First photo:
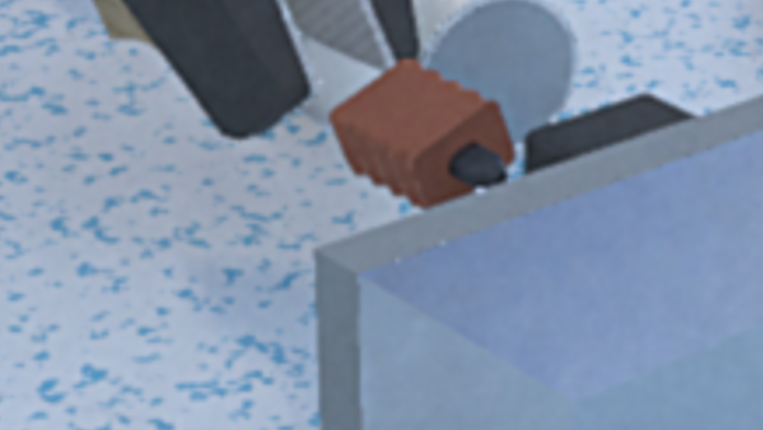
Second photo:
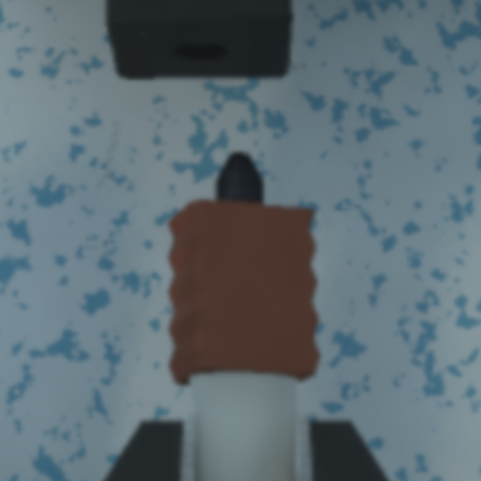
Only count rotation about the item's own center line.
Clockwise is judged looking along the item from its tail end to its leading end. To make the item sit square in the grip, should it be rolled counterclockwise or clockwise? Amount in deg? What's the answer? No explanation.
20° counterclockwise

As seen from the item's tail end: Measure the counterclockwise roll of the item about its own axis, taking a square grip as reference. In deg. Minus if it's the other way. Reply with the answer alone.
-20

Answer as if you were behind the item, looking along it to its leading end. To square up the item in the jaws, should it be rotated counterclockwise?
Yes
